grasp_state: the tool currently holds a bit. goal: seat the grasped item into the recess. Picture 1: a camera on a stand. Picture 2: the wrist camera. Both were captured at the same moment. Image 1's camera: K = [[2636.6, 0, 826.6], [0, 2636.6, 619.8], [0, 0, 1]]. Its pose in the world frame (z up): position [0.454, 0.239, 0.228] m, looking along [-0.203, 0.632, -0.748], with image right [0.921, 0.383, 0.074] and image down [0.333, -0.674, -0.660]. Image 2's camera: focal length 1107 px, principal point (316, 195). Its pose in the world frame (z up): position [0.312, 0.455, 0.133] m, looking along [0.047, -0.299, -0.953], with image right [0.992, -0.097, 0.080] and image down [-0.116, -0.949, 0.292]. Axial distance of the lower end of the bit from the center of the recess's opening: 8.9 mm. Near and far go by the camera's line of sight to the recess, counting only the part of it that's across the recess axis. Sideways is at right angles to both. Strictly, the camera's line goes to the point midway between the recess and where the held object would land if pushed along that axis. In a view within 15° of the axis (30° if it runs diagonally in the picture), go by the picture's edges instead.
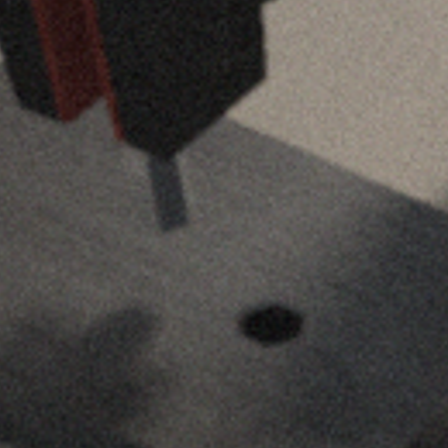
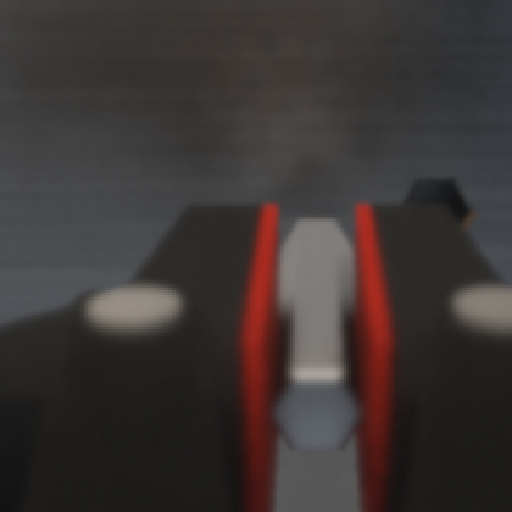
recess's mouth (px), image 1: (271, 322)
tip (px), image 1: (167, 218)
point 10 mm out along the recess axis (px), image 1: (263, 251)
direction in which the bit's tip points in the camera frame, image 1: [-0.01, 0.69, 0.72]
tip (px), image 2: (316, 247)
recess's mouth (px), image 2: (436, 213)
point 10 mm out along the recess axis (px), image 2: (457, 247)
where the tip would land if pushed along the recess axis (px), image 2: (309, 217)
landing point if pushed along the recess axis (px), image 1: (176, 280)
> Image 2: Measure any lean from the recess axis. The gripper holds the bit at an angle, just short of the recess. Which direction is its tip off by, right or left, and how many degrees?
Right, 4 degrees
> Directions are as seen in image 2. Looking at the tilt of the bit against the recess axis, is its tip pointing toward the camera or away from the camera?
away
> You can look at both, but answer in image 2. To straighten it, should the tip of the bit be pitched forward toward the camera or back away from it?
The tip should be pitched forward toward the camera.
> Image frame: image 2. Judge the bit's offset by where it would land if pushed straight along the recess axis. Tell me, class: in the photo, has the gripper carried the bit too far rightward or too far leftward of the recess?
It has carried it too far leftward.
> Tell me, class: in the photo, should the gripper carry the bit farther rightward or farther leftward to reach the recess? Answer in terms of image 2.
It should carry it farther rightward.
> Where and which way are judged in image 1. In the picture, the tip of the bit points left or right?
right
